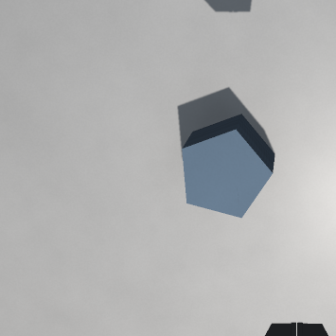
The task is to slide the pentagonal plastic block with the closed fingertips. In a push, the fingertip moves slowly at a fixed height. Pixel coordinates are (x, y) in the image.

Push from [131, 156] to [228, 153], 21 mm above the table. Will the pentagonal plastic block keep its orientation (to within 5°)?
No

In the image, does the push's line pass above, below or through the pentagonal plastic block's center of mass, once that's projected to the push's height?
Above it

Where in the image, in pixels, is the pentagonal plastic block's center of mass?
[227, 164]

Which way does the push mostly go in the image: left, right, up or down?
right
